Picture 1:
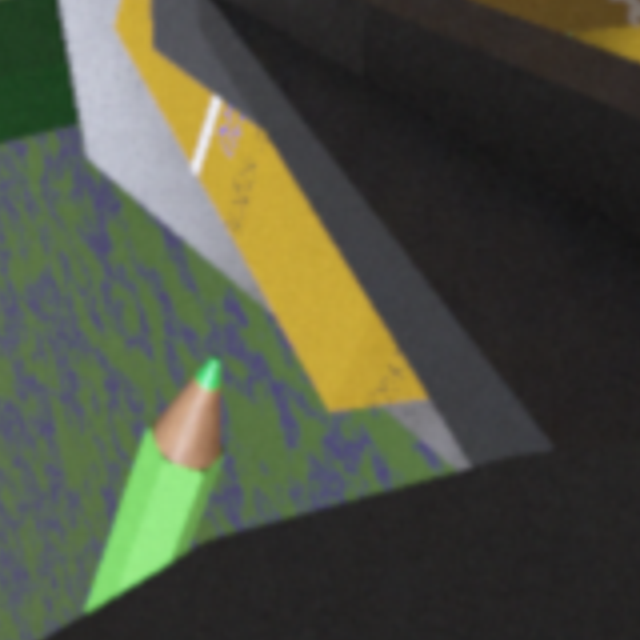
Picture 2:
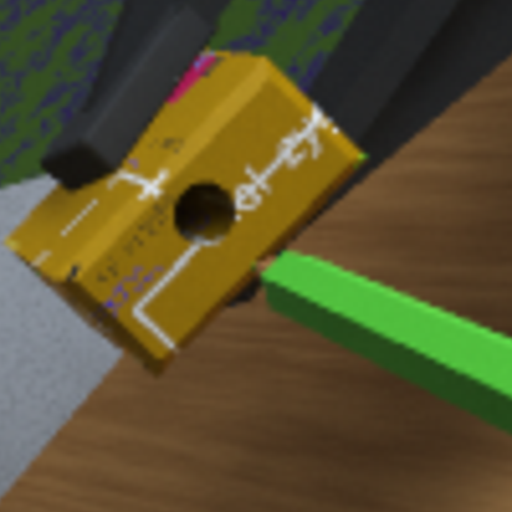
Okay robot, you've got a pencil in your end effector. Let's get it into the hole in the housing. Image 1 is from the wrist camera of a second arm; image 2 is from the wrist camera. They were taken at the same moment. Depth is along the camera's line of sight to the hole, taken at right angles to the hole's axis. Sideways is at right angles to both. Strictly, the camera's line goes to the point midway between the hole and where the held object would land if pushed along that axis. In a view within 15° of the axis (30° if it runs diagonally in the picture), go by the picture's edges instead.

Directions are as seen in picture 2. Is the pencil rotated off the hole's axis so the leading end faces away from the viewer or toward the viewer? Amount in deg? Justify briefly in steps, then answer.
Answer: If it were straight, the pencil would be seen about 19° from end-on
It's seen about 19° from end-on
Its tail end leans 19 - 19 = 0°
=> 0°
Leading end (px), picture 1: (216, 358)
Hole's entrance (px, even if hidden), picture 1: (292, 197)
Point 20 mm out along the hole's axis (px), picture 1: (236, 349)
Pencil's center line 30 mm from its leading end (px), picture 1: (150, 536)
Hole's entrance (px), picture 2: (204, 213)
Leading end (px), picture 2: (256, 266)
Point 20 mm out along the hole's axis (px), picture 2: (253, 234)
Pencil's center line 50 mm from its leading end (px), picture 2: (429, 347)
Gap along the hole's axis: 25.8 mm
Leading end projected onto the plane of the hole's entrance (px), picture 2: (192, 236)
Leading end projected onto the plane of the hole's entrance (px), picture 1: (285, 166)
